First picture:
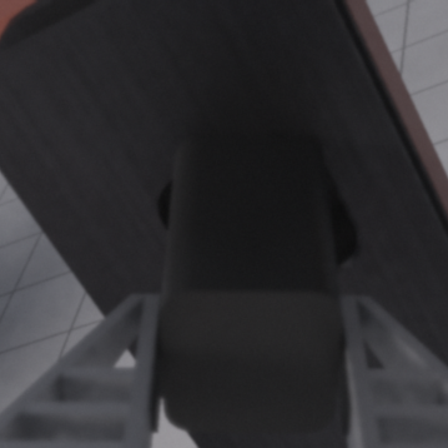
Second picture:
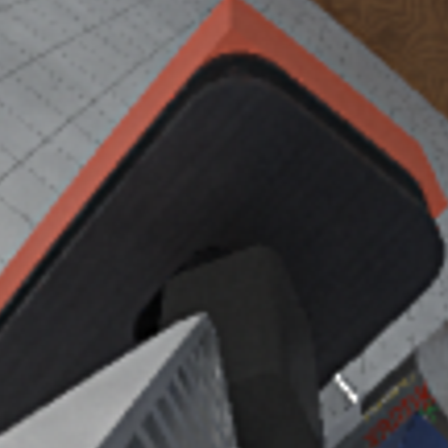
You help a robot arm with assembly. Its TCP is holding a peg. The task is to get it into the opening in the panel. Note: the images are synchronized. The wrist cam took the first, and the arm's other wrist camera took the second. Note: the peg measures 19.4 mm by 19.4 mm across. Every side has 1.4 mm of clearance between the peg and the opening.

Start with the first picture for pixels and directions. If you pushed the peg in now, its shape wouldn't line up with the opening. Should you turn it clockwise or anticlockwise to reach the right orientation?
Turn it anticlockwise.
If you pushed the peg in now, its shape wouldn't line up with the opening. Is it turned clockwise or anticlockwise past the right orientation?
It's turned clockwise past it.
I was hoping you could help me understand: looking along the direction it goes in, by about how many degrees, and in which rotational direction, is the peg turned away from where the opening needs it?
28° clockwise
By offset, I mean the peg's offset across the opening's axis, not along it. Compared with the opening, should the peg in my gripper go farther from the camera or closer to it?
It should go farther from the camera.
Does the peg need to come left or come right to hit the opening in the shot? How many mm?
Right, 2 mm
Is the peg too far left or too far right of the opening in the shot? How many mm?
Left, 2 mm
